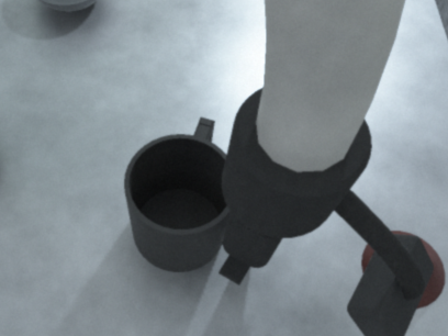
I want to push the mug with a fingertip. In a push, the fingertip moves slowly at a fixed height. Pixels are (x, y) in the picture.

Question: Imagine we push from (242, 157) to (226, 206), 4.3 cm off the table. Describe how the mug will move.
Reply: It slides, and turns clockwise by about 30° (seen from above).
